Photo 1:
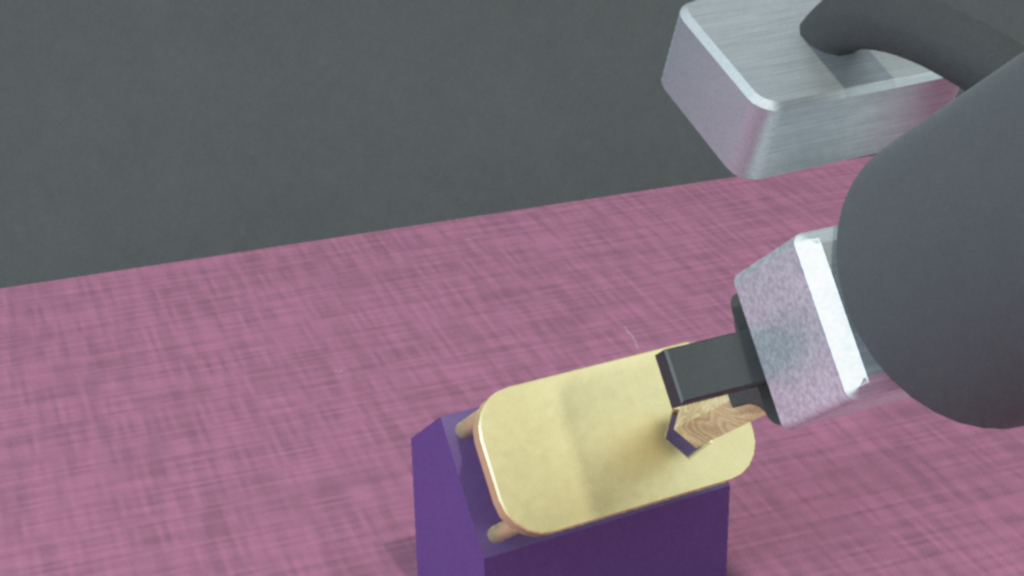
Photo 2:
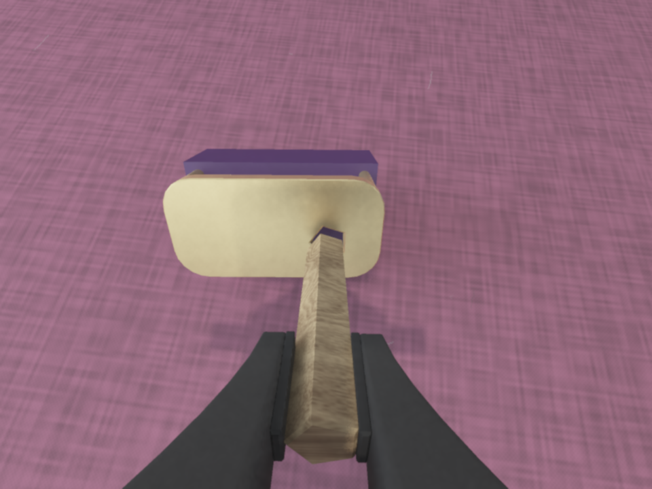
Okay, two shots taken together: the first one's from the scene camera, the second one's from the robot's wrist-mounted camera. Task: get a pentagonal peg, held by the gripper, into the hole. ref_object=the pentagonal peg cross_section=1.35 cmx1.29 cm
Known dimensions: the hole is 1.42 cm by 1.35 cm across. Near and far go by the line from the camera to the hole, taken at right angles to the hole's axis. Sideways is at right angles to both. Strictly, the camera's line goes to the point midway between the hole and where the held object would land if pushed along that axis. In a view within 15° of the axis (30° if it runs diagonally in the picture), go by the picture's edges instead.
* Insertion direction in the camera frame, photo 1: [-0.34, 0.29, 0.89]
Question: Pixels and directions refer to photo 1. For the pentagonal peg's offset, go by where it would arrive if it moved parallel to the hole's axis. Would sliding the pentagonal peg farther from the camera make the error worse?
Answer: No
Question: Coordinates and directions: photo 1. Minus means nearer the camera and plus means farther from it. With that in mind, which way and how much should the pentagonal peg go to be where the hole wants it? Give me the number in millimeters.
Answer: +0.8 mm
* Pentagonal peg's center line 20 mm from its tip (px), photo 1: (725, 408)
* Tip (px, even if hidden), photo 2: (326, 249)
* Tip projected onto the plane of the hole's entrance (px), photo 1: (684, 429)
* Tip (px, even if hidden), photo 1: (694, 424)
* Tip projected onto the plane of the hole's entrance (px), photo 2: (326, 240)
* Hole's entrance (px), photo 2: (328, 243)
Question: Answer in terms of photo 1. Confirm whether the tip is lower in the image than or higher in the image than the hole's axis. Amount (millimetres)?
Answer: Higher, 1.3 mm
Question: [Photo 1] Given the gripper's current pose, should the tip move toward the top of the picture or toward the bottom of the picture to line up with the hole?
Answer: Down
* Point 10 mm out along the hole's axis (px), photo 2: (328, 256)
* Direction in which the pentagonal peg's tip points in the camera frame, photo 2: [0.01, -0.48, 0.88]
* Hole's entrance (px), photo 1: (688, 432)
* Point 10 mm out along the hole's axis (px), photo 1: (703, 424)
